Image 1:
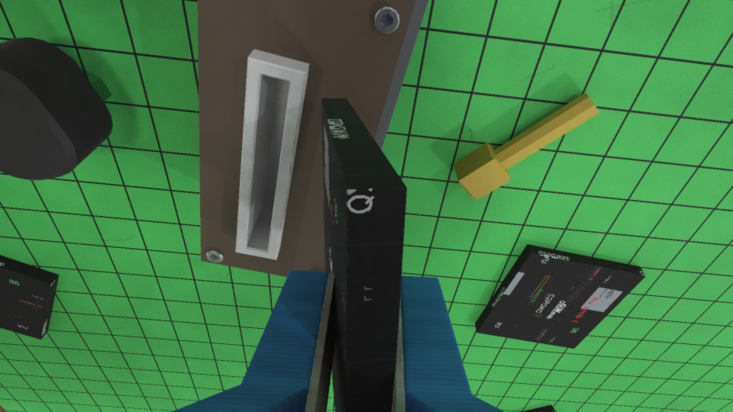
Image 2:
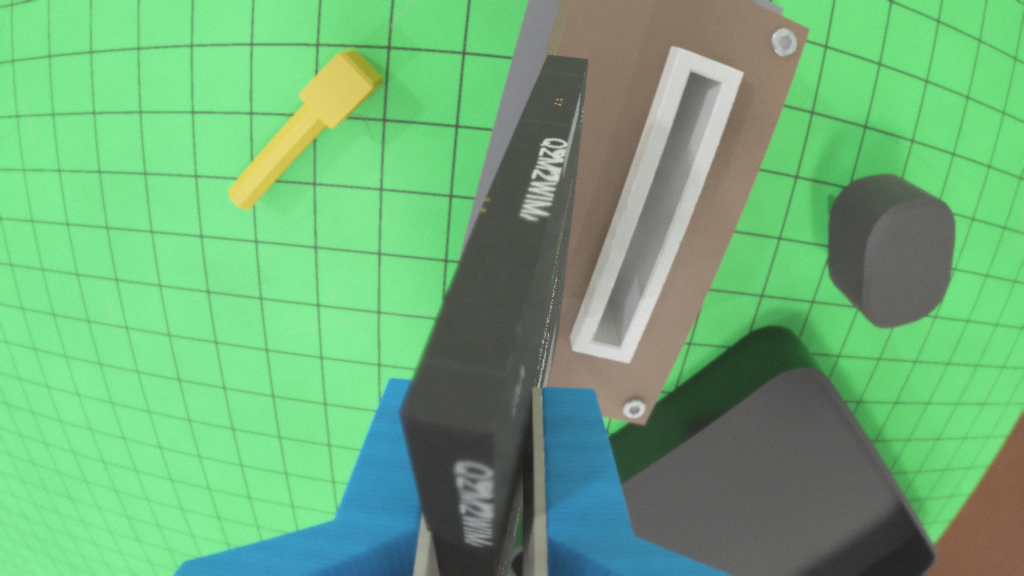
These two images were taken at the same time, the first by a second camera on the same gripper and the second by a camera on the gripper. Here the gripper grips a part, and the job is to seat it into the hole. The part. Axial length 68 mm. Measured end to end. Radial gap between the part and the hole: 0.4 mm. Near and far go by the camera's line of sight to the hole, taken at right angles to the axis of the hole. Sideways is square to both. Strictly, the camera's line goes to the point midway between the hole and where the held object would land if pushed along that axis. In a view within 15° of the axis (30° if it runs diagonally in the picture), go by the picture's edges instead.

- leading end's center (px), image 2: (555, 214)
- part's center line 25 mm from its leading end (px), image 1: (342, 251)
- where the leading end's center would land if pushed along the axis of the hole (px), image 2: (552, 199)
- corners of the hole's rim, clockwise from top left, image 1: (260, 75), (289, 82), (267, 251), (246, 247)
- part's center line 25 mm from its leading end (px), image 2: (532, 306)
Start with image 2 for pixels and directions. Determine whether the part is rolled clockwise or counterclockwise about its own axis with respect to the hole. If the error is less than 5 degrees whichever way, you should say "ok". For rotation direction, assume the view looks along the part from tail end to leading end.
counterclockwise
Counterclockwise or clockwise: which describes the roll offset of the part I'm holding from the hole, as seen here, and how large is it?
Counterclockwise, 12°.
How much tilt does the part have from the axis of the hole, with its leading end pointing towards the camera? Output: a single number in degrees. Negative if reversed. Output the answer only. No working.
10
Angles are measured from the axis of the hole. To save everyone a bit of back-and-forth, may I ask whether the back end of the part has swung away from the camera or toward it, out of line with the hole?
Away
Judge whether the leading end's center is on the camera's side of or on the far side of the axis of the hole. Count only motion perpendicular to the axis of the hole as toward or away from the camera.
camera's side
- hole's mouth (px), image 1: (264, 177)
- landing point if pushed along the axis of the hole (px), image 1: (338, 189)
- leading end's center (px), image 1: (335, 209)
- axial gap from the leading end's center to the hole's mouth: 9.4 mm
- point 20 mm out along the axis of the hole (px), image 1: (246, 221)
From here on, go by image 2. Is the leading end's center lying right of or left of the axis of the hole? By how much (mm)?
17.9 mm left
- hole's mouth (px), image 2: (655, 220)
